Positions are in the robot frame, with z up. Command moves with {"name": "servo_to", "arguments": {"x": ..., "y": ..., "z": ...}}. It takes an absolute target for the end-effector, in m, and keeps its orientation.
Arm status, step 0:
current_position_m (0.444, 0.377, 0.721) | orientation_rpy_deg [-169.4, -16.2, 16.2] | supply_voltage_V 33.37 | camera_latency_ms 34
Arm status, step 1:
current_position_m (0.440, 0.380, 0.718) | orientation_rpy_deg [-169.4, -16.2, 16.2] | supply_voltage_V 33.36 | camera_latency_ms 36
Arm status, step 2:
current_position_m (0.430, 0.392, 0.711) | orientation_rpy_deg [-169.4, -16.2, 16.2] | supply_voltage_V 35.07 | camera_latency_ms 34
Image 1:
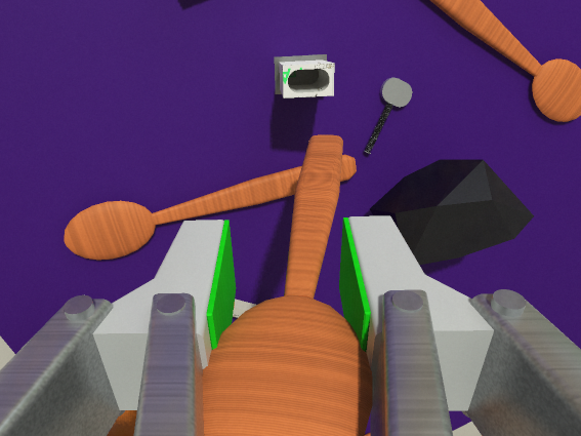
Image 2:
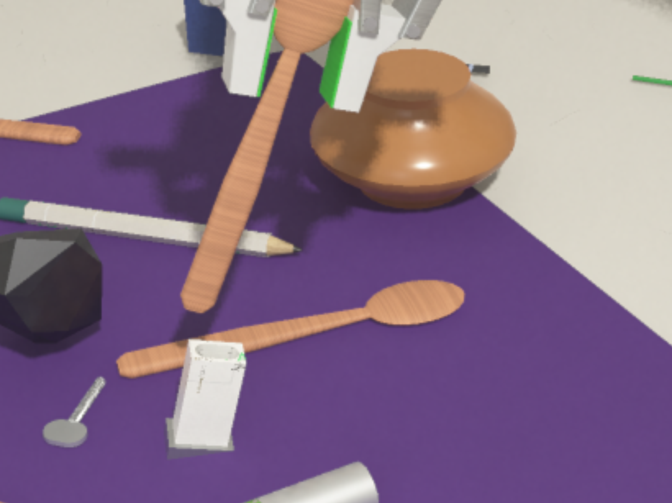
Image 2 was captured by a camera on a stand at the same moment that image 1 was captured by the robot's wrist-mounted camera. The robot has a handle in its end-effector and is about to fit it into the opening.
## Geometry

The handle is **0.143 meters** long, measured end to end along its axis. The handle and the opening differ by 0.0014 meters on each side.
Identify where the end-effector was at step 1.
(0.440, 0.380, 0.718)
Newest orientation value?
[-169.4, -16.2, 16.2]
